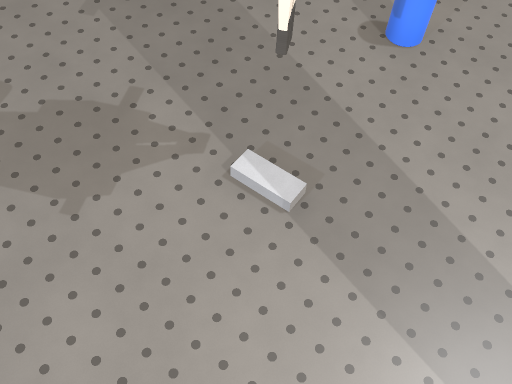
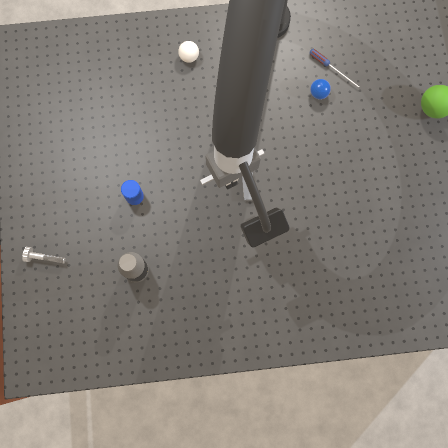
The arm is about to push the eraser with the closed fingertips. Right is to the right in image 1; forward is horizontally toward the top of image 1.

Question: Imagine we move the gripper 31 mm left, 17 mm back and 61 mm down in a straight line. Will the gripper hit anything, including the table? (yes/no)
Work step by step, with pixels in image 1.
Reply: Path of the gripper's tip: [283, 45] to [236, 125]
Height above the table: 97 mm to 36 mm
Nothing is in the way.
Answer: no
